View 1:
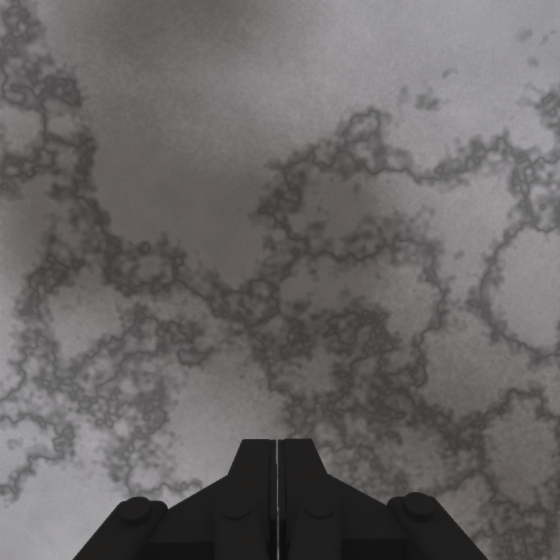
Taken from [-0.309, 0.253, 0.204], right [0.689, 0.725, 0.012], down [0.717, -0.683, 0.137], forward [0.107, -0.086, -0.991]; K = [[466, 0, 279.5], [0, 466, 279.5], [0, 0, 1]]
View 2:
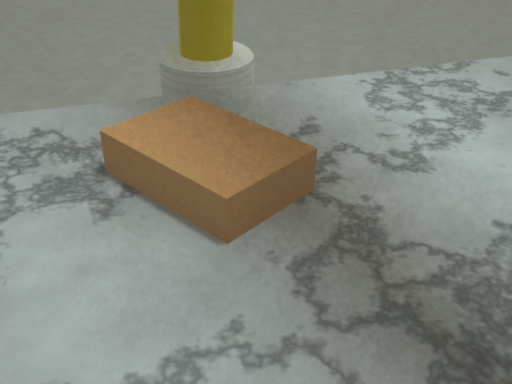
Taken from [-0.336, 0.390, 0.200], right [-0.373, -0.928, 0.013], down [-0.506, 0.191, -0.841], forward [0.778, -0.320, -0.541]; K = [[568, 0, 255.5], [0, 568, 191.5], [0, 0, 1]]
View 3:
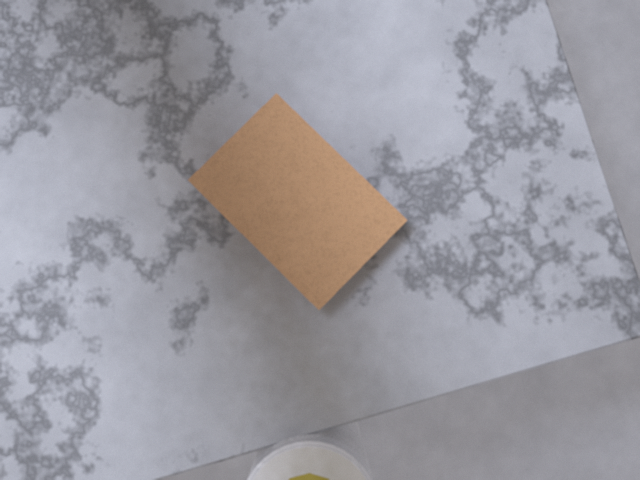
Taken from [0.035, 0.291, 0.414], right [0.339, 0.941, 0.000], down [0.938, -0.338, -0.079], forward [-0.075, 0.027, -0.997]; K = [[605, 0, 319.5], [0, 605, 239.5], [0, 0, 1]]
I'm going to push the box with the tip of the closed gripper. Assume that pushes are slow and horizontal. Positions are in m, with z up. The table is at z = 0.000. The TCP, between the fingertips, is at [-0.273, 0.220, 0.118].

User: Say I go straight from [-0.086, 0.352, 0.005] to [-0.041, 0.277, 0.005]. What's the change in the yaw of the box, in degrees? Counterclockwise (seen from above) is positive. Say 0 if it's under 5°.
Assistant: 33
